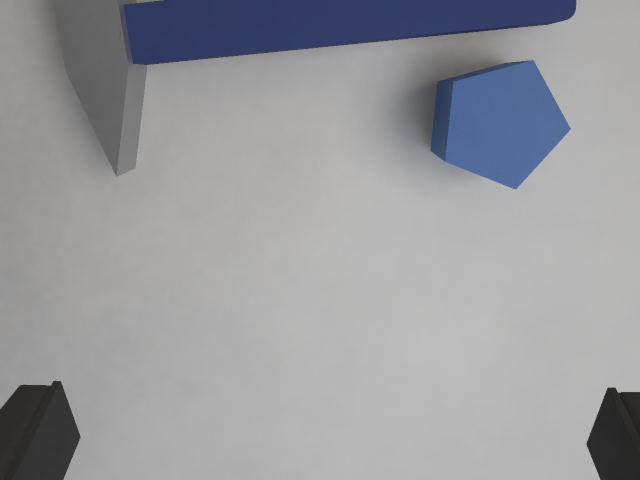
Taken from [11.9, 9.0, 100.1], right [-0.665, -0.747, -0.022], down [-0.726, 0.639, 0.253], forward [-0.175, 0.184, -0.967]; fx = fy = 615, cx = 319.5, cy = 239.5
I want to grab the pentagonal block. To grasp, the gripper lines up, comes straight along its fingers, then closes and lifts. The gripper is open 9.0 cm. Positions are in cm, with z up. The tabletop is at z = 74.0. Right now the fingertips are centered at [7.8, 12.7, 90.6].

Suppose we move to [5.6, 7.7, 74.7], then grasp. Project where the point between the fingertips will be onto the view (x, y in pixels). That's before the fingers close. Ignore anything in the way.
[458, 174]

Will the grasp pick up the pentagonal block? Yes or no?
No
